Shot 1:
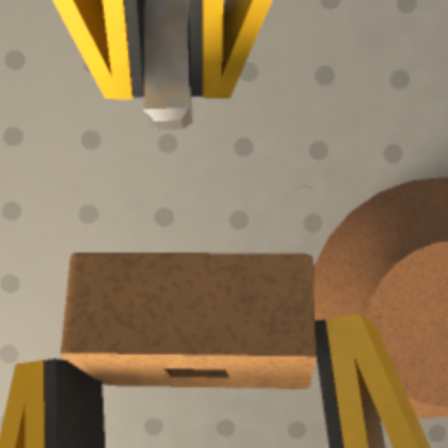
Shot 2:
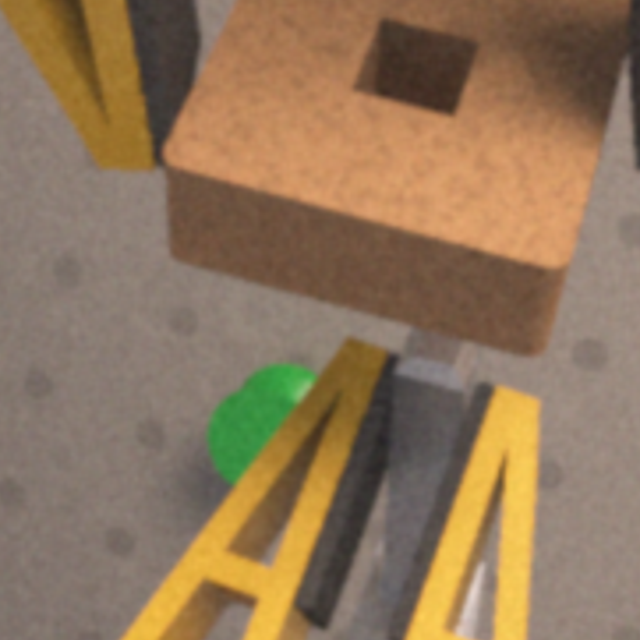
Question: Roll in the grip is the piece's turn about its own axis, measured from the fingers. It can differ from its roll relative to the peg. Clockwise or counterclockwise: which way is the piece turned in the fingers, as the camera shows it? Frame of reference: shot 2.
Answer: clockwise

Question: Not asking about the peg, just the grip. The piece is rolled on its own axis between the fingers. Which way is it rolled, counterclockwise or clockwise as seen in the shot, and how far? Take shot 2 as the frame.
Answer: Clockwise, 14°

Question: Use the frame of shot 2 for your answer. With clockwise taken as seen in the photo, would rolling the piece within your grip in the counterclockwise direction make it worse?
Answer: No

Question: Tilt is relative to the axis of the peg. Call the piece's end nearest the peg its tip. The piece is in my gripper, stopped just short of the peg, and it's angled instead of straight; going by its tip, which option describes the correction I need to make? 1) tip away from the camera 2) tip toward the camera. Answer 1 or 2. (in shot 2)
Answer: 2

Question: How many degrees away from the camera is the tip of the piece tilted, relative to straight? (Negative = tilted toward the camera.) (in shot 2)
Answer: 4°

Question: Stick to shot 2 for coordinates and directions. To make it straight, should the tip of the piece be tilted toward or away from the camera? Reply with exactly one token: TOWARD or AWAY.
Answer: TOWARD

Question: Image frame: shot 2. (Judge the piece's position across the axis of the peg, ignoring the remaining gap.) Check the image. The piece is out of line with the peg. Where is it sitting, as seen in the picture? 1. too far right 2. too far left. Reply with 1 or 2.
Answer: 2

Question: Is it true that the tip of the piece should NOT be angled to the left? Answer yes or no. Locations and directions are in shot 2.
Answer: yes
